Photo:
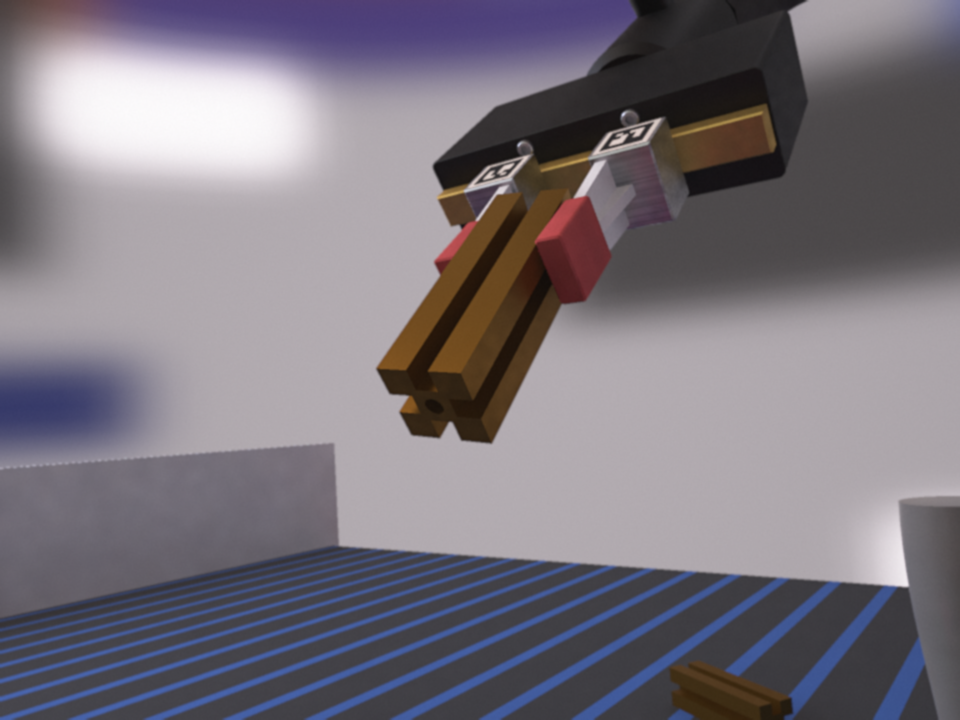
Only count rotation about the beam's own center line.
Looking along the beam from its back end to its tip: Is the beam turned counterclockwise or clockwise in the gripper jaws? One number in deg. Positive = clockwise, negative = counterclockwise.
-9

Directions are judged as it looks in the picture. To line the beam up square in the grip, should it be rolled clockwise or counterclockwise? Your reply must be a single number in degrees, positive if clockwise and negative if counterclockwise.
-9

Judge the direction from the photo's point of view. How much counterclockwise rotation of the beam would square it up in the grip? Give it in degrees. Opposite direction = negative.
9
